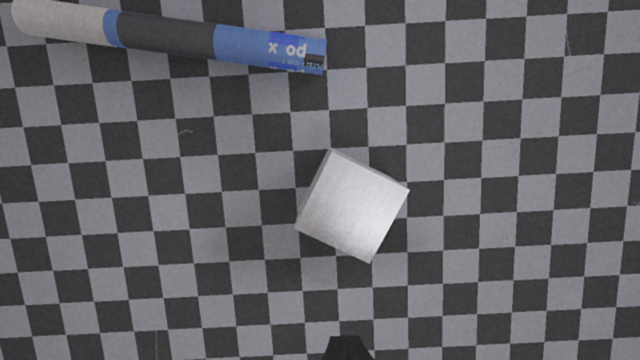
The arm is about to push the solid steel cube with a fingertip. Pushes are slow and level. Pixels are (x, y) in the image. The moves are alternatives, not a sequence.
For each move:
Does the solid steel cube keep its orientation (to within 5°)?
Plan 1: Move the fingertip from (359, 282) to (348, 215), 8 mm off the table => No
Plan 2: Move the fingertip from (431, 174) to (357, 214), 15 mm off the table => No
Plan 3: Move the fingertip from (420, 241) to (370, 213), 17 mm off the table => Yes
